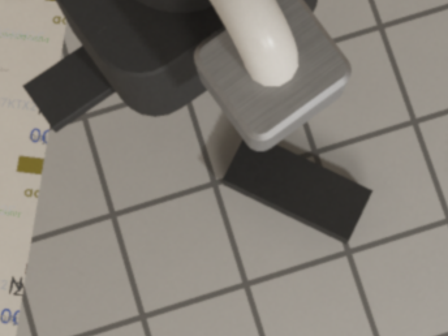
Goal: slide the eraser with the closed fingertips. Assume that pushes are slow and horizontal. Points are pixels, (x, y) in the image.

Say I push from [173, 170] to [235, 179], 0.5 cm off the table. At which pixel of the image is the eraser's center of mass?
[296, 187]

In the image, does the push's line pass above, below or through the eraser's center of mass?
Through it

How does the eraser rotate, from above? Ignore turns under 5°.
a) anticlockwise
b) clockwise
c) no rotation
c
